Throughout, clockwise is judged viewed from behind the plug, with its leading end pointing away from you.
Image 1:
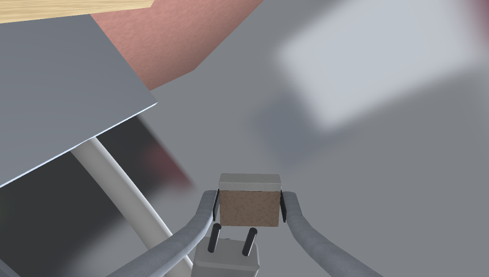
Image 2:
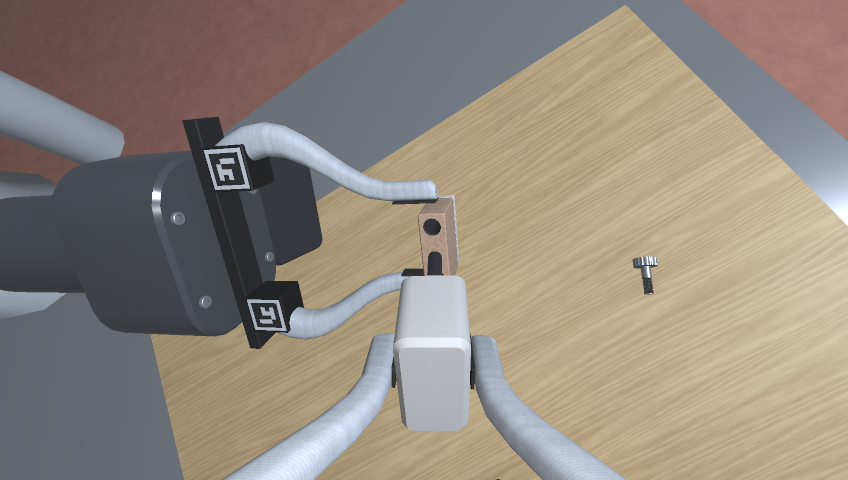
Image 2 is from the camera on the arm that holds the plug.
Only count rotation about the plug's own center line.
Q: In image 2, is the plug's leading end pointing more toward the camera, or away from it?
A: Away
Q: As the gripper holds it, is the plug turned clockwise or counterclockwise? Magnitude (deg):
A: Counterclockwise, 2.4°
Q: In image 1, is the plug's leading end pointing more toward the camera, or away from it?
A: Toward
